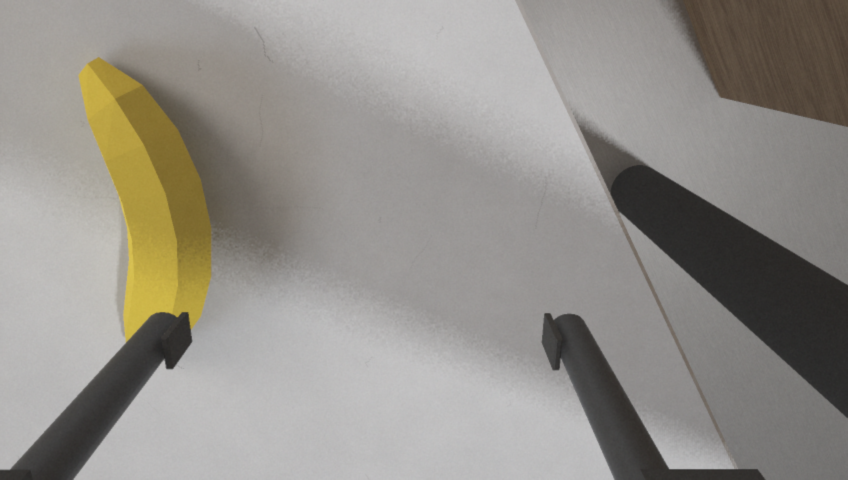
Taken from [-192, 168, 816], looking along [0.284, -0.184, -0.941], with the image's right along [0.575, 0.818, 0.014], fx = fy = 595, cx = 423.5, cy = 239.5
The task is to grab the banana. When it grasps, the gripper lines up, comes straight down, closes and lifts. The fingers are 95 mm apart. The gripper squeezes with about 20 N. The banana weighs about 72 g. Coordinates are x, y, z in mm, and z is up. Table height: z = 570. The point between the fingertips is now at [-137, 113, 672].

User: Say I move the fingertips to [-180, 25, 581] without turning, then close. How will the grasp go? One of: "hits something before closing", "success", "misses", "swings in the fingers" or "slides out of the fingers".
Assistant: success
